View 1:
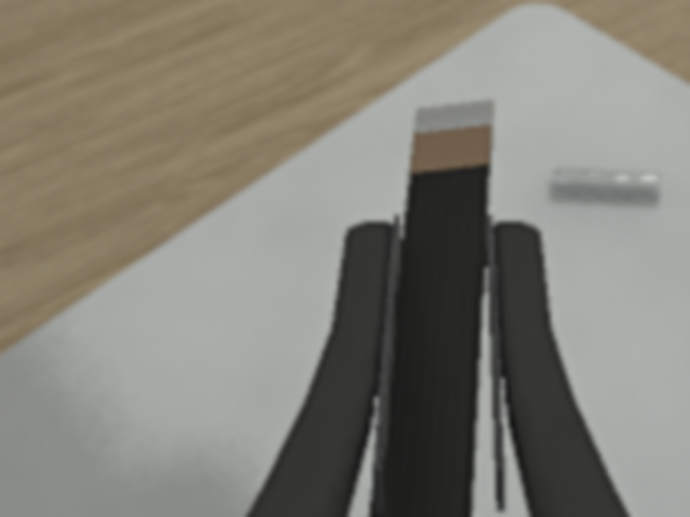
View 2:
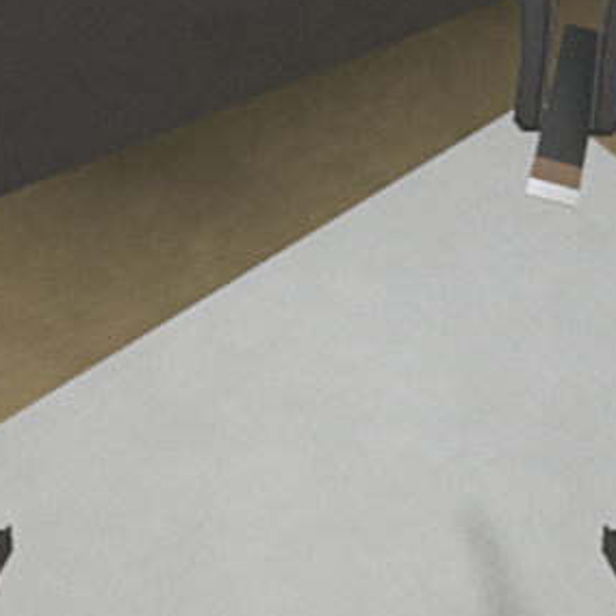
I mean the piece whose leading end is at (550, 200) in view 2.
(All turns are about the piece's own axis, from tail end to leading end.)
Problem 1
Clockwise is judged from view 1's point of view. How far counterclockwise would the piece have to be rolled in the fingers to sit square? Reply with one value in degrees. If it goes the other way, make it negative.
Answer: -13
